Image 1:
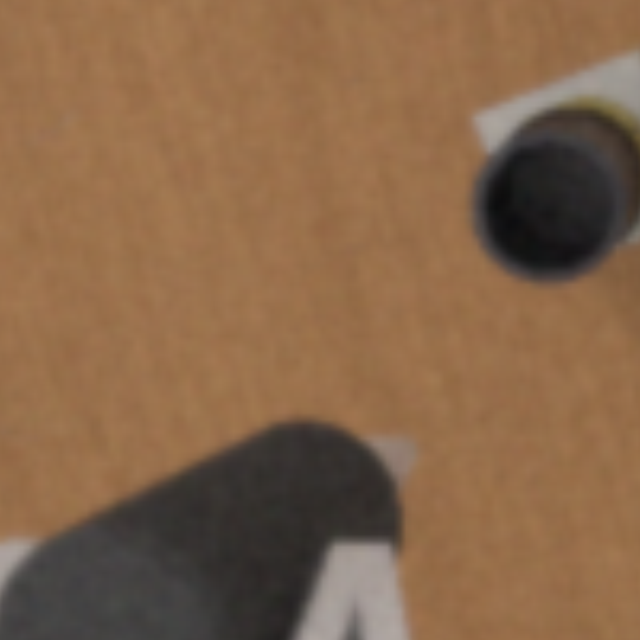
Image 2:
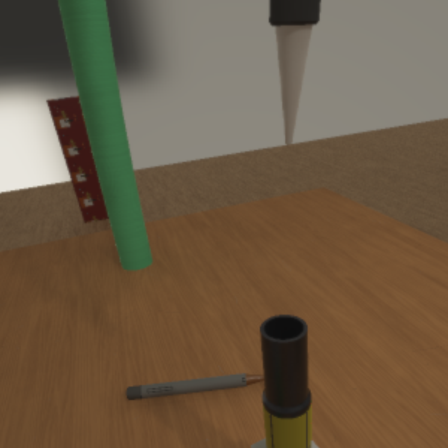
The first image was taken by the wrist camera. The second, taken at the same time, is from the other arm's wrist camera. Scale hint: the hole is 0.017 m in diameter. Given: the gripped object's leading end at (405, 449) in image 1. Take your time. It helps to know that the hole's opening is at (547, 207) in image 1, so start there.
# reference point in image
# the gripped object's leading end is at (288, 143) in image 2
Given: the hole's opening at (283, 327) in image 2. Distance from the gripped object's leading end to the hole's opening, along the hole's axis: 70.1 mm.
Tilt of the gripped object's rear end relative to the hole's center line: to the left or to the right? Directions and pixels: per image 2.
Right
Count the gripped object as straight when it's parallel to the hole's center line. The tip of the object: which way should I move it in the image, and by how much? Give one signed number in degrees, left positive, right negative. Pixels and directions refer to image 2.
-4°
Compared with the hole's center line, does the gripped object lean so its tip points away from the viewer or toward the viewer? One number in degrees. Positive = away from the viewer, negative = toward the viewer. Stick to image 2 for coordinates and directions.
3
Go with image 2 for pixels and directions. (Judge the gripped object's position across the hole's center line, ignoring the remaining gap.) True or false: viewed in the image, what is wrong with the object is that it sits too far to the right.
True
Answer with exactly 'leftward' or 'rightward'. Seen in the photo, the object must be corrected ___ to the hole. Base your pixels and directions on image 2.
leftward
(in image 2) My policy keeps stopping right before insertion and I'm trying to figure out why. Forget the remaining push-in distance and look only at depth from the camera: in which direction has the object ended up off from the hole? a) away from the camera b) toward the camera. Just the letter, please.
a
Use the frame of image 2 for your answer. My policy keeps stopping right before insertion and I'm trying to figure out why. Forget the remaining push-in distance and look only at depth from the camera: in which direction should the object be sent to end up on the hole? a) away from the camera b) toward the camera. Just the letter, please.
b
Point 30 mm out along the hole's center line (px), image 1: (525, 231)
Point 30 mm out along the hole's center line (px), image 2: (280, 263)
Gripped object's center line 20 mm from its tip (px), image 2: (291, 81)
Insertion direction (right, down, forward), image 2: [0.09, 0.85, 0.52]
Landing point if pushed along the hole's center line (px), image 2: (293, 304)
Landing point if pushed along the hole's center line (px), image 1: (488, 335)
